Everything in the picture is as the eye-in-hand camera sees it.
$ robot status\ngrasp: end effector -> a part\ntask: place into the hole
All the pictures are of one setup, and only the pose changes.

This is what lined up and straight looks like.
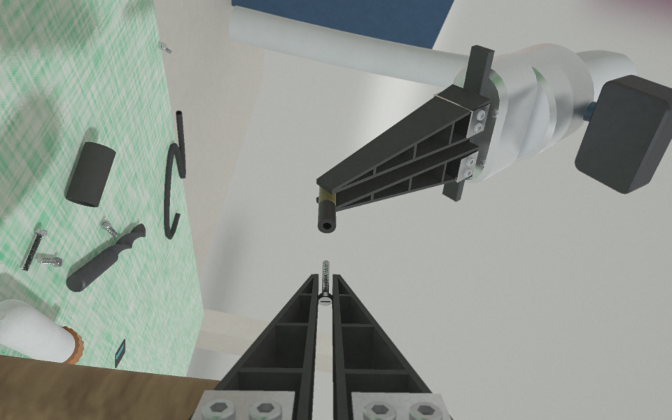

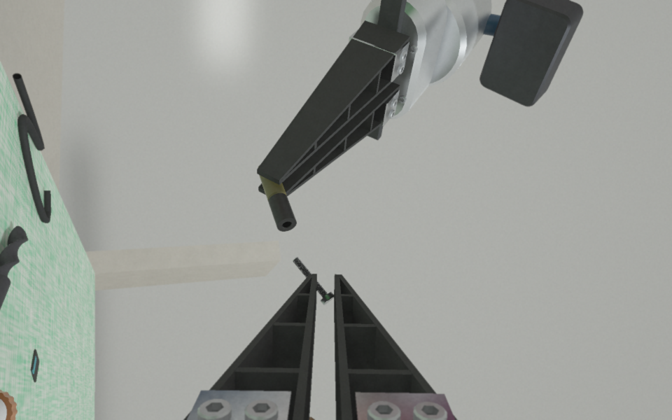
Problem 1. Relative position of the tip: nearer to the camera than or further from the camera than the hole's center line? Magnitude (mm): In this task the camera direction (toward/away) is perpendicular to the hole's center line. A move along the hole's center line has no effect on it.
1.6 mm further
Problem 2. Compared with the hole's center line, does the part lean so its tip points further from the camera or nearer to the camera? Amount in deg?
20° nearer
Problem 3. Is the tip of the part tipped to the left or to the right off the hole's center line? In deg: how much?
19° left
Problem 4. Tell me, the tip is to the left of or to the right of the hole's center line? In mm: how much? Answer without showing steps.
1.6 mm left
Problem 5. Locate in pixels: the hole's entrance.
(286, 224)
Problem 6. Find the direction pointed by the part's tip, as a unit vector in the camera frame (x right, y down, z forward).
[-0.64, -0.73, 0.24]

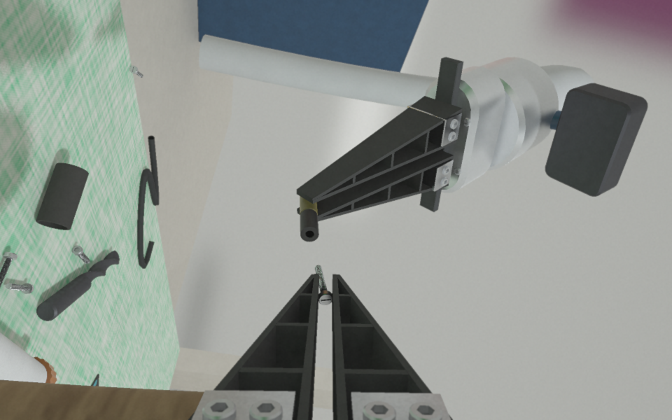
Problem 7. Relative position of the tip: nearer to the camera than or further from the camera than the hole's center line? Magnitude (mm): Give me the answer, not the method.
1.9 mm further
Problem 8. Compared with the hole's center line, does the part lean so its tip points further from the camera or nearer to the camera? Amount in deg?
5° further
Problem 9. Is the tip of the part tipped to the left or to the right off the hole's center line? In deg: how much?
6° left
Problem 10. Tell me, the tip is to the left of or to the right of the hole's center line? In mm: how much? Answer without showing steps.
2.9 mm right
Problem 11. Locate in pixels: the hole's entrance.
(309, 234)
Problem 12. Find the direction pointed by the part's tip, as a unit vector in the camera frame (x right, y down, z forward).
[-0.17, -0.46, 0.87]

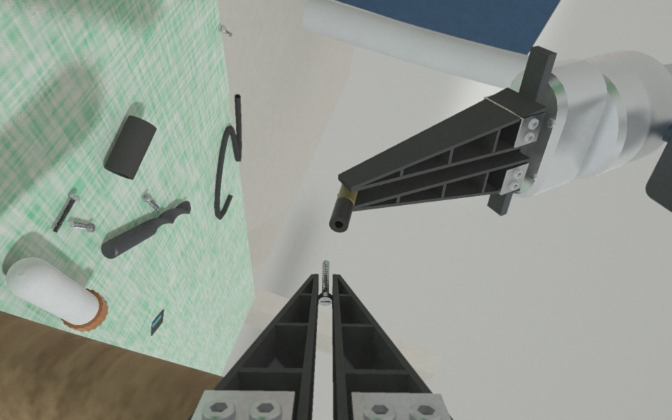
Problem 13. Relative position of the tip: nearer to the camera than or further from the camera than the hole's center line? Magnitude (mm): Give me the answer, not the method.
7.8 mm further
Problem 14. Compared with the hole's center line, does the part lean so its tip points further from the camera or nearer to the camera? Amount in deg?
3° further
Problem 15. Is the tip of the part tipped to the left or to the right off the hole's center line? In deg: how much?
11° left
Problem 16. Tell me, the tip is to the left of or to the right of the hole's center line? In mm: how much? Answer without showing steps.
0.5 mm left
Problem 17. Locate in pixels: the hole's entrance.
(338, 225)
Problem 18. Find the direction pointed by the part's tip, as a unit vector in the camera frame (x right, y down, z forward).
[0.00, -0.60, 0.80]

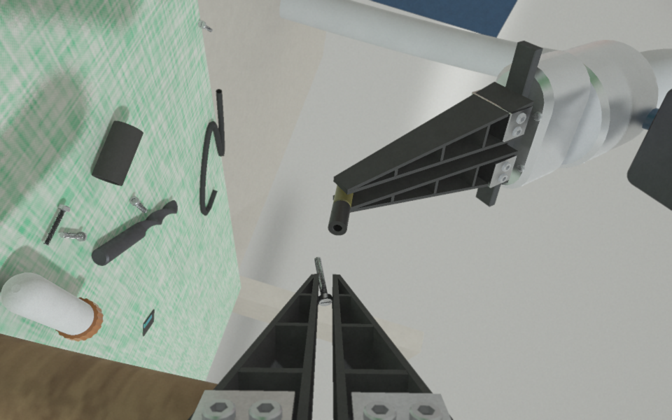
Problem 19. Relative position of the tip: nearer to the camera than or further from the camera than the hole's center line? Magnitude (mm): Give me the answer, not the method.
2.9 mm further
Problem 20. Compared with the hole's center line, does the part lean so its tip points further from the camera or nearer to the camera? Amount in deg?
3° nearer
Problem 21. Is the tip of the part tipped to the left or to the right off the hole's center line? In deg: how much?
18° left
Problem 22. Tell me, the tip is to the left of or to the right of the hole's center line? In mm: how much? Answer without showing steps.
5.7 mm left
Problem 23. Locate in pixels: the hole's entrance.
(337, 228)
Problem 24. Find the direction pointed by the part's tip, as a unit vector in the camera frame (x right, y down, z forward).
[-0.17, -0.71, 0.69]

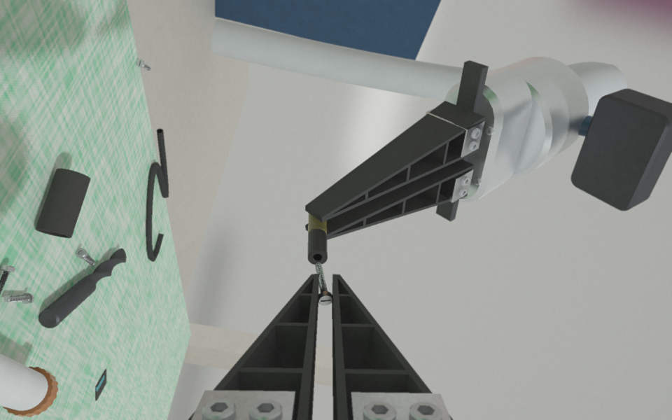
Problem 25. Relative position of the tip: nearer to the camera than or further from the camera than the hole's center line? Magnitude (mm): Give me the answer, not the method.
0.1 mm nearer
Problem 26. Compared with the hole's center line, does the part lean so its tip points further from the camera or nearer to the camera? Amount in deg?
4° further
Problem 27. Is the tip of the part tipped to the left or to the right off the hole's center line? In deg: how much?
7° left
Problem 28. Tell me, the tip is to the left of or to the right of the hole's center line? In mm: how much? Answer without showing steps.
0.4 mm right
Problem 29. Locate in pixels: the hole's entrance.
(317, 257)
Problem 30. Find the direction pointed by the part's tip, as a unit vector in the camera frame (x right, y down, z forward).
[-0.16, -0.53, 0.83]

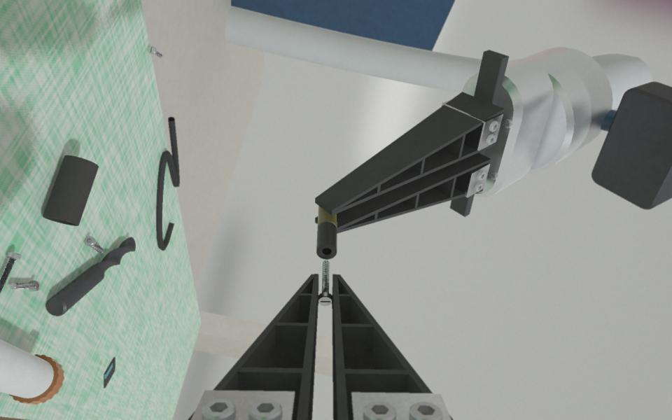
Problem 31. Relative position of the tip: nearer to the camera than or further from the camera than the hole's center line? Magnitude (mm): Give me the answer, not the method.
4.8 mm further
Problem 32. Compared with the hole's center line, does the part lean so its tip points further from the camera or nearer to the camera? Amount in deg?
0°
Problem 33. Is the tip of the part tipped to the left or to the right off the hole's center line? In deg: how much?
0°
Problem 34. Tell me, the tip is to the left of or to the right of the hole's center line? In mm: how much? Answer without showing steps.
0.2 mm left
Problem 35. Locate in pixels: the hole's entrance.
(326, 251)
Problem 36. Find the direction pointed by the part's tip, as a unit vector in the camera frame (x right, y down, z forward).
[0.00, -0.60, 0.80]

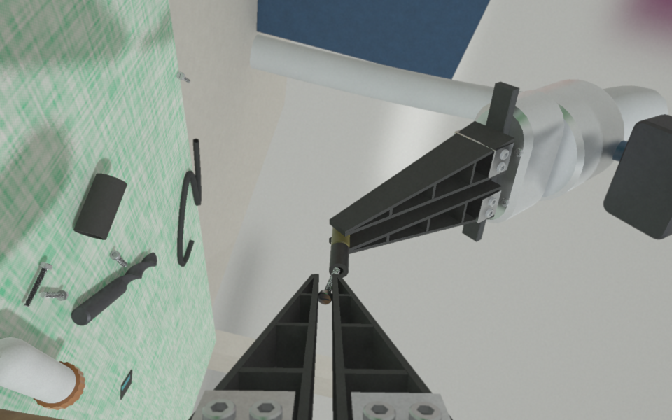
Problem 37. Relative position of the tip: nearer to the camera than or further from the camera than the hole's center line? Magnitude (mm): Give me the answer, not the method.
4.3 mm nearer
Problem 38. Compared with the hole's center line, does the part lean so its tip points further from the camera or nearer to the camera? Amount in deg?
10° further
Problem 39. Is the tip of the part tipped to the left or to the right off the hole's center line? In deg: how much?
11° right
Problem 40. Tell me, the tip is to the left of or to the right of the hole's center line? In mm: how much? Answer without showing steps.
0.9 mm left
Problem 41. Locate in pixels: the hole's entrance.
(338, 271)
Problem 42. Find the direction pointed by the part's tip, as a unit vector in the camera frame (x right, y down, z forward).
[0.22, -0.39, 0.89]
